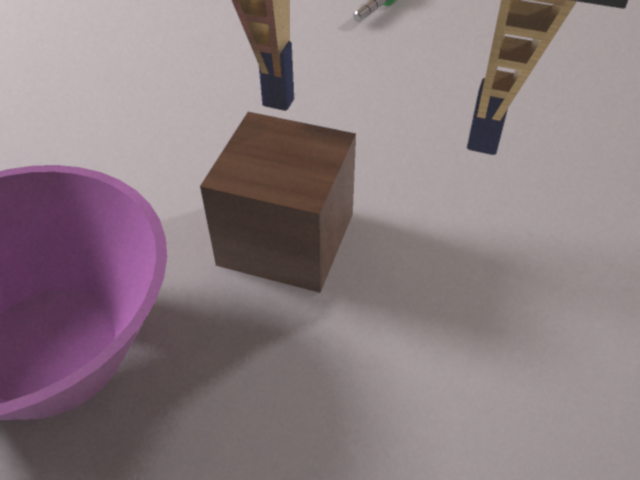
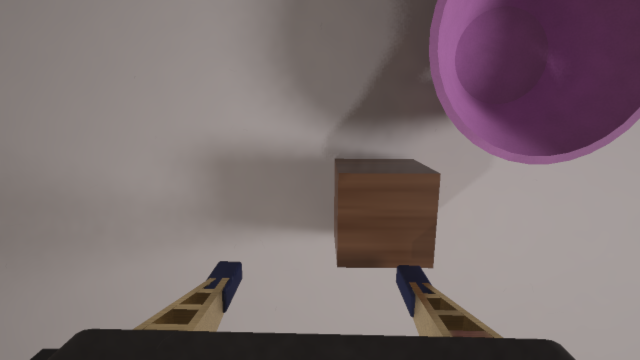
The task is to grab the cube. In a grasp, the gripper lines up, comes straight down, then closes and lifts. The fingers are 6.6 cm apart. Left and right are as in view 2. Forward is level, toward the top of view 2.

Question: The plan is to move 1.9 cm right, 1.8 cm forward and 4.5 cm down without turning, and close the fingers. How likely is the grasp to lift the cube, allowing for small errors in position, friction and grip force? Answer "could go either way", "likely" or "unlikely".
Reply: could go either way

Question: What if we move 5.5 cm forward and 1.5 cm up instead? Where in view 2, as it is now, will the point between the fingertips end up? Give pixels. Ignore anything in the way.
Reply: (318, 149)

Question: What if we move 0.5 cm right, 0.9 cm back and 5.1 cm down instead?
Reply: (327, 245)

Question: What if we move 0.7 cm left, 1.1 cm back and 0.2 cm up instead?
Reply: (303, 296)

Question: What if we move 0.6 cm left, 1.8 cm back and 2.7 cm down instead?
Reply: (308, 279)

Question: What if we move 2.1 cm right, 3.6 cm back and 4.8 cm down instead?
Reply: (355, 290)

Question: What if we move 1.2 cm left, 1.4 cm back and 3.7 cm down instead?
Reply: (297, 263)

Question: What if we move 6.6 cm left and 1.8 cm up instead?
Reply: (145, 293)

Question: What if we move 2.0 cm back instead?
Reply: (319, 313)
